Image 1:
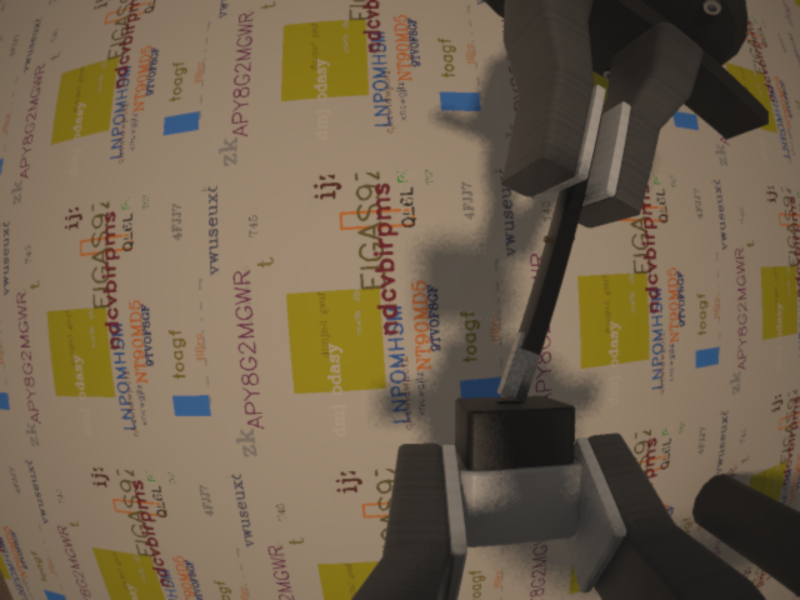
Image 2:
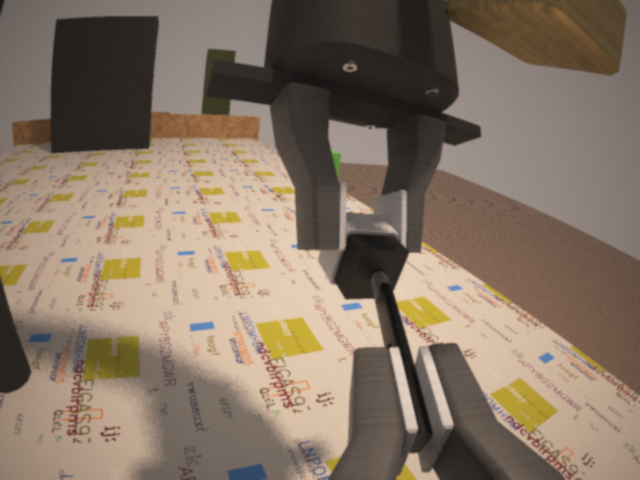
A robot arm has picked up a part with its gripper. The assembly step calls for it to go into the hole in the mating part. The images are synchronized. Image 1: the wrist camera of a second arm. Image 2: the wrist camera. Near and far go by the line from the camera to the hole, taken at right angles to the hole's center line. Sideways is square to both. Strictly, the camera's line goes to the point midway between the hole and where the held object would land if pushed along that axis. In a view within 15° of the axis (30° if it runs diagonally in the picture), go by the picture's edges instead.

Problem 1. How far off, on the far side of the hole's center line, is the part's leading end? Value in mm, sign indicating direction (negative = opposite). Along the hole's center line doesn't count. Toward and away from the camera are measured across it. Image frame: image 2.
0.0
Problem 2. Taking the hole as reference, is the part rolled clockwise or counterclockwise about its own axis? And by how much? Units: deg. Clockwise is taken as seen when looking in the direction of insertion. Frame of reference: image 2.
counterclockwise, 2 deg
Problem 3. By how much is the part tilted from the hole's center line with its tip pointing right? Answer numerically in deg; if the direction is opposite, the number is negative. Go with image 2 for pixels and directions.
13
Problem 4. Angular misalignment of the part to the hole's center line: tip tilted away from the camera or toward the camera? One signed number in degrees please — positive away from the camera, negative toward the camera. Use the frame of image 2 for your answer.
15
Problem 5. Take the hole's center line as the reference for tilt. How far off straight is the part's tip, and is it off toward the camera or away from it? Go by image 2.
15°, away from the camera
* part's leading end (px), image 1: (510, 397)
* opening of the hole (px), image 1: (510, 402)
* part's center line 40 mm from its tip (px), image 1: (568, 204)
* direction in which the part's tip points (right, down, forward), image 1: [-0.33, 0.94, -0.09]
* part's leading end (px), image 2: (378, 277)
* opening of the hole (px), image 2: (377, 276)
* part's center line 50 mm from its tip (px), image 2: (408, 399)
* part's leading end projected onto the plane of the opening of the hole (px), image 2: (377, 276)
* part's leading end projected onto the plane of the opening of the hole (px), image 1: (510, 402)
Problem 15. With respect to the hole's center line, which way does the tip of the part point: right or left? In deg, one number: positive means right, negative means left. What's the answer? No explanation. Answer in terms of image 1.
-19
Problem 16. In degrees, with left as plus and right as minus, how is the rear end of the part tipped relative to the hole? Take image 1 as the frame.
-19°
